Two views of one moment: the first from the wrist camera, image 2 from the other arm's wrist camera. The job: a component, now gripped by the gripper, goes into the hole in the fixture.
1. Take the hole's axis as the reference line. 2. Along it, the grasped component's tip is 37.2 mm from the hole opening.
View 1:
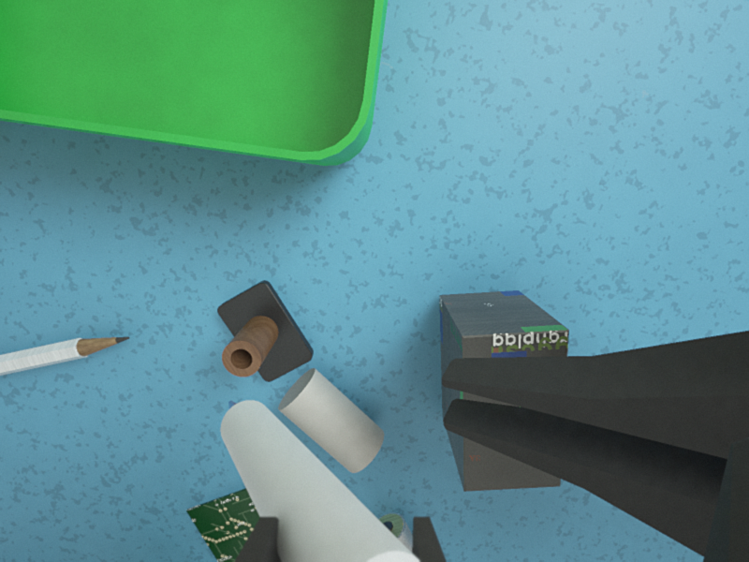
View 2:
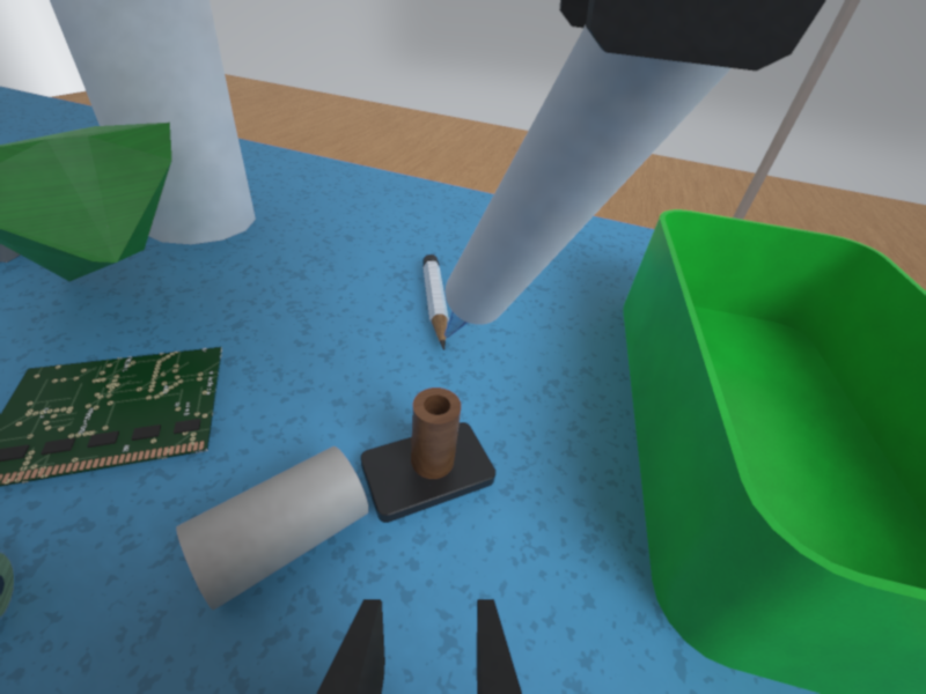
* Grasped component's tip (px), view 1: (230, 402)
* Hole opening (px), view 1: (241, 359)
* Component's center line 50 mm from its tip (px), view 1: (269, 457)
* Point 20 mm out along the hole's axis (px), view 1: (224, 382)
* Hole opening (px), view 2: (437, 404)
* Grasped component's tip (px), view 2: (447, 334)
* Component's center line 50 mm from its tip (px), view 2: (520, 233)
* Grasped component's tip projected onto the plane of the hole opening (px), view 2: (439, 424)
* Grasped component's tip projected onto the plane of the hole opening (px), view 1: (261, 355)
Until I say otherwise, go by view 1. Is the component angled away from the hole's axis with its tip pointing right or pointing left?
Left
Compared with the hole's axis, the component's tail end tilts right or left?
Right
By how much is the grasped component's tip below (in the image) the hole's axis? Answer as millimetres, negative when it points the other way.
-2
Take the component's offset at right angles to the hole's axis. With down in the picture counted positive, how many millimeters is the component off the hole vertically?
-2 mm
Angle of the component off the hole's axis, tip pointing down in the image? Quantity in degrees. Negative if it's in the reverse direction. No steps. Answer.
+14
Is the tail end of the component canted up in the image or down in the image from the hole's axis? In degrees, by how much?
Up, 14°
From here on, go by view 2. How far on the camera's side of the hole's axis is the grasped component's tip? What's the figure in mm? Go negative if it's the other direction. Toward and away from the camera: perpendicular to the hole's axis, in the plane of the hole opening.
+8
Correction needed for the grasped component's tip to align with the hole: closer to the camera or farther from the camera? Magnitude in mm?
Farther, 8 mm
